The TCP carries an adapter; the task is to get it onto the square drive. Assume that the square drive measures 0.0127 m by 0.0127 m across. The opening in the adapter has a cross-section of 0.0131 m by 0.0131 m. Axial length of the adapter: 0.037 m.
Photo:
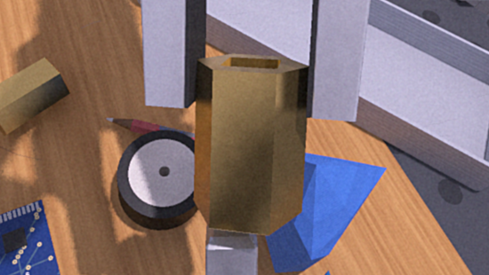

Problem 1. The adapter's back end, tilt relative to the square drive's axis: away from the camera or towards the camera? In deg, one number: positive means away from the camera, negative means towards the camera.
3

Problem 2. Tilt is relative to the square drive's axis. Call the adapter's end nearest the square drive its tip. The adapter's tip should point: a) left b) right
b

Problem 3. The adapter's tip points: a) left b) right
a

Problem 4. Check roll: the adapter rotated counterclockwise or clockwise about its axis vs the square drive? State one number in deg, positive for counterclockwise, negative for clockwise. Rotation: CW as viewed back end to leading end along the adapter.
-11
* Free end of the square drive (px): x=231, y=226
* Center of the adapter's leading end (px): x=246, y=207
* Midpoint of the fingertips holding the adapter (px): x=250, y=104
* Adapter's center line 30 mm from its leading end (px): x=251, y=90
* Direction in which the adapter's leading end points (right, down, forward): [-0.03, 0.99, 0.14]
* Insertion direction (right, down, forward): [-0.01, 0.98, 0.20]
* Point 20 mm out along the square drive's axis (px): x=231, y=152

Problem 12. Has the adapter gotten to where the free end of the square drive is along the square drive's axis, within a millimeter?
No
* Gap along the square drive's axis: 5.3 mm
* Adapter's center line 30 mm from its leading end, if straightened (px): x=247, y=92
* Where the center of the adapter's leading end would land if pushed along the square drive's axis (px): x=246, y=226
